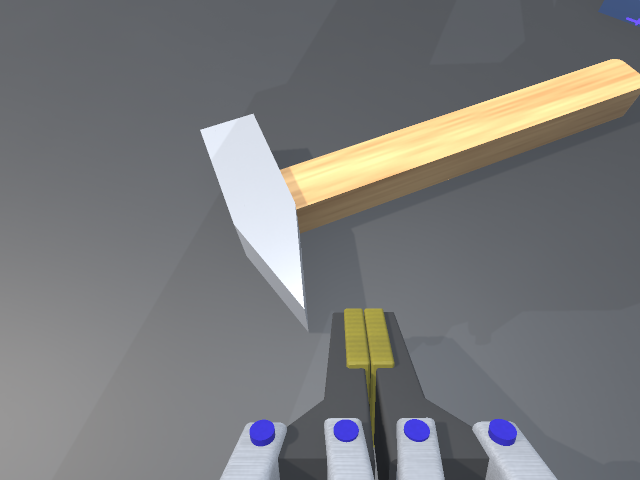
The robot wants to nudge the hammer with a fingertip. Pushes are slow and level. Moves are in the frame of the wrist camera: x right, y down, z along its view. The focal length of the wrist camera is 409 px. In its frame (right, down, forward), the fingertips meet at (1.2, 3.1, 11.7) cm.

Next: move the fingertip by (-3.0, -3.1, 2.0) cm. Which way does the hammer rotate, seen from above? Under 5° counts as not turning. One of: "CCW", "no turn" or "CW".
CW
